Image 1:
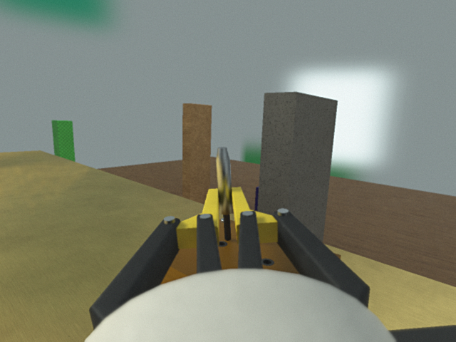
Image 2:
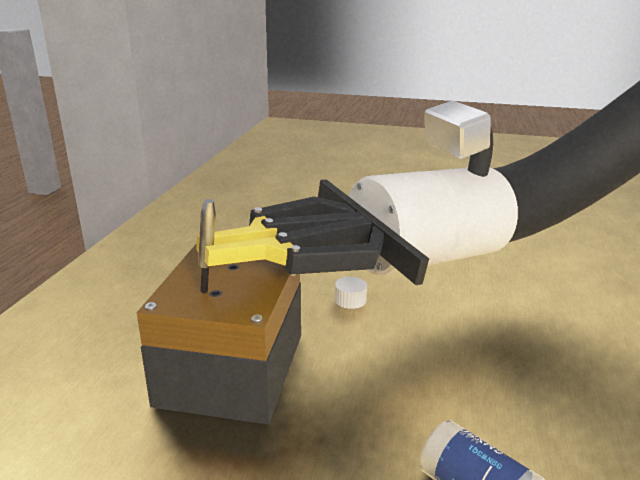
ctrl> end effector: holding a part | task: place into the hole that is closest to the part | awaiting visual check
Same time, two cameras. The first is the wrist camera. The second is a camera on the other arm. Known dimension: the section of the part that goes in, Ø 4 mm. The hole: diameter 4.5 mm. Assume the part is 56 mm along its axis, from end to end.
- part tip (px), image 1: [228, 239]
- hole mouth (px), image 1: [221, 243]
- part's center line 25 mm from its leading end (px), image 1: [225, 200]
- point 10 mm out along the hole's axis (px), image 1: [221, 227]
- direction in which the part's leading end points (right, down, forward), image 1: [0.05, 0.96, 0.28]
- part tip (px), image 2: [204, 292]
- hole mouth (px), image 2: [215, 293]
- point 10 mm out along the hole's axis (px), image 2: [214, 277]
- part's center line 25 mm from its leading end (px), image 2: [206, 253]
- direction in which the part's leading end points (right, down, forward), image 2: [-0.14, 0.88, 0.46]
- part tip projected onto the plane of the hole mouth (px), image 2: [204, 292]
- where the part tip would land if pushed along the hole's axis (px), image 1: [228, 240]

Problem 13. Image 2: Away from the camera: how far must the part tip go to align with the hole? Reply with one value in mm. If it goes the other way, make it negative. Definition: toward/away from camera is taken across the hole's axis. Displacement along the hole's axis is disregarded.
-2.2

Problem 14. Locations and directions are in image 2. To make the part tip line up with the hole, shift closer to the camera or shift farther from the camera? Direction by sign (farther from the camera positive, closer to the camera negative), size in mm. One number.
-2.2

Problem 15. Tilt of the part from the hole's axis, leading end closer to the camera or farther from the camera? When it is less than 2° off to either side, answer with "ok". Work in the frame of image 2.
farther

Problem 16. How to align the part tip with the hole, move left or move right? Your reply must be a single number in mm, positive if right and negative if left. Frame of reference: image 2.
6.2

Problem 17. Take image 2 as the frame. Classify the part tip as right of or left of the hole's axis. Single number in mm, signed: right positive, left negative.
-6.2

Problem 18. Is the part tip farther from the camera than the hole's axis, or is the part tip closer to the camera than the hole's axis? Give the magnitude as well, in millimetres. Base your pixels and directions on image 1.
5.4 mm farther

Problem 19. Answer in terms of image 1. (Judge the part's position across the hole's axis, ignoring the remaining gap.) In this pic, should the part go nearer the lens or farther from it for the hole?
Nearer

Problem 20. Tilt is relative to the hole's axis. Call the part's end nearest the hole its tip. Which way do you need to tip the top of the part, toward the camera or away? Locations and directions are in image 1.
away

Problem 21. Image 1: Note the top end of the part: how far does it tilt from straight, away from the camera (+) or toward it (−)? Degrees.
-5.6°

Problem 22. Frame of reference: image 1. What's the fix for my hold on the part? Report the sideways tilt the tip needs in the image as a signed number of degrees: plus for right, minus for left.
-5.2°

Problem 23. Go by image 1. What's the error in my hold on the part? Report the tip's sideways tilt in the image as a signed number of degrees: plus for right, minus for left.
5.2°
